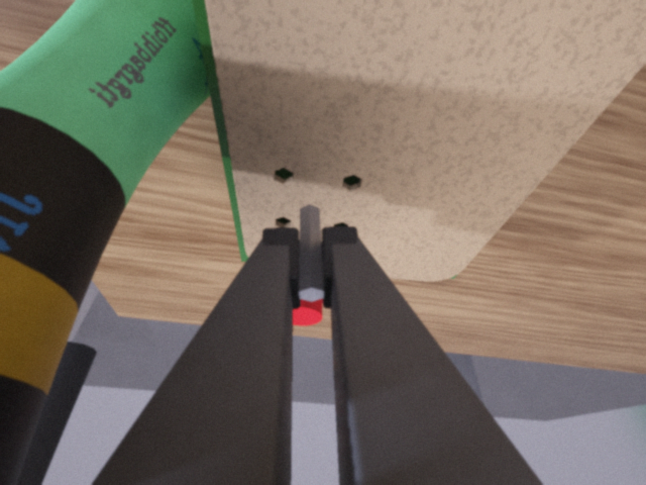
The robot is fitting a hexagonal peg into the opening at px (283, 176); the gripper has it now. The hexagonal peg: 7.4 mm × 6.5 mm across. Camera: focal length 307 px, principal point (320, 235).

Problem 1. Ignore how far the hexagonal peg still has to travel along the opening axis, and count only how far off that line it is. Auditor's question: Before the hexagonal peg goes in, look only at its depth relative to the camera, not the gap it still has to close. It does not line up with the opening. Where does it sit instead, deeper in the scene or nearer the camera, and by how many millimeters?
Deeper in the scene, 1.2 mm
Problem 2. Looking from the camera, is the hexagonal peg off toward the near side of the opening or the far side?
Far side
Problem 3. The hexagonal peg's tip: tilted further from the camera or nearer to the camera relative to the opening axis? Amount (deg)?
further, 2°
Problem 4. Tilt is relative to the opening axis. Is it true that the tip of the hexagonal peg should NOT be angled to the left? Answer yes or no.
yes
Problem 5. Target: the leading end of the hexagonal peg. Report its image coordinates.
(309, 212)
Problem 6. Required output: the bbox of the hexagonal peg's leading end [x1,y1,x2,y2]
[300, 204, 319, 219]
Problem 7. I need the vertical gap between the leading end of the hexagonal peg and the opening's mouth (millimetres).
14.4 mm
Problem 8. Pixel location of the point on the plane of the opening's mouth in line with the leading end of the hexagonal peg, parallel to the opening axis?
(312, 182)
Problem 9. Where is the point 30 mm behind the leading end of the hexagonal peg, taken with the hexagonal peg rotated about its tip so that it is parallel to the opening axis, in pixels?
(303, 293)
